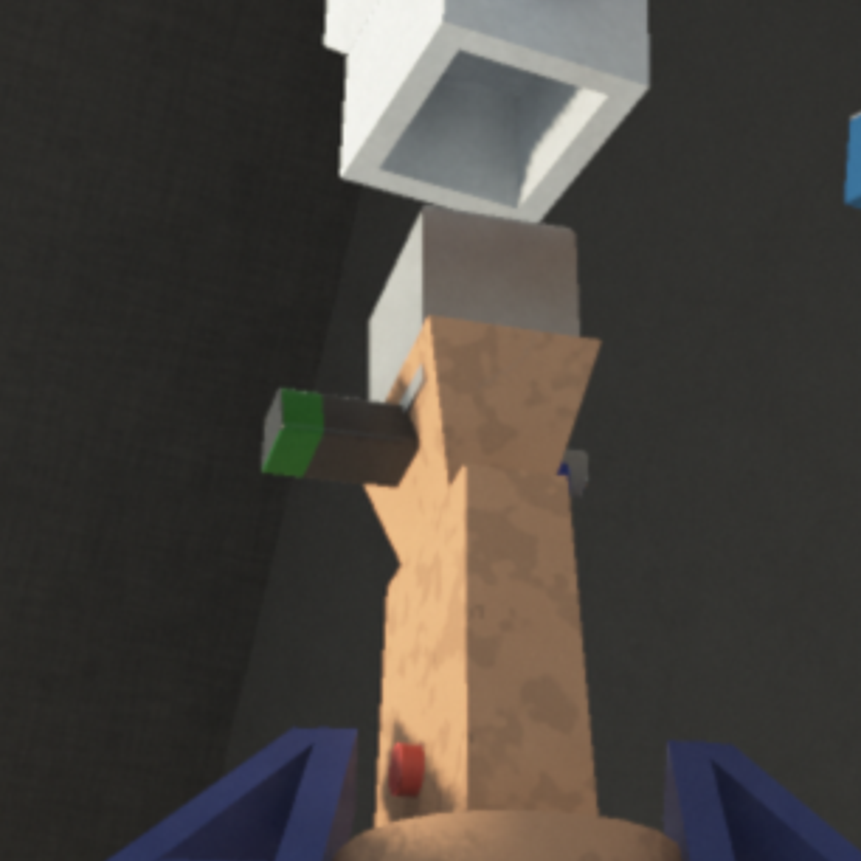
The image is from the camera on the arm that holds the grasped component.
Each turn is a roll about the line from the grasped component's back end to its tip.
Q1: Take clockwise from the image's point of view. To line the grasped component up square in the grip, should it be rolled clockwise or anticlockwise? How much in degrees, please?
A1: Anticlockwise, 17°
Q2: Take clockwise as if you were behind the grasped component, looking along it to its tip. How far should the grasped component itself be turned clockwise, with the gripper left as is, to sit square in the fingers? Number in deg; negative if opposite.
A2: -17
